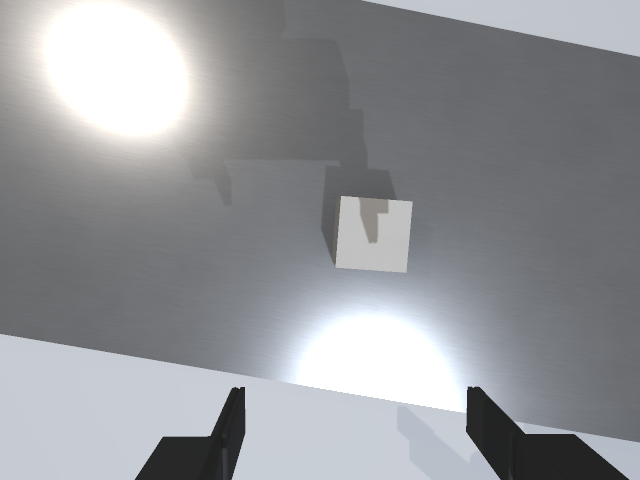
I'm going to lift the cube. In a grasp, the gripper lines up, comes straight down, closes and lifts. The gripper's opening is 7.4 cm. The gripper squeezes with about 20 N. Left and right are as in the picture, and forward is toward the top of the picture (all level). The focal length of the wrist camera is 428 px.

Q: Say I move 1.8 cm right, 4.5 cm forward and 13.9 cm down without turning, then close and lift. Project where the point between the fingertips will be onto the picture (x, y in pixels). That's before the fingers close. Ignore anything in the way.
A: [361, 245]

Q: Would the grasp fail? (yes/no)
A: no
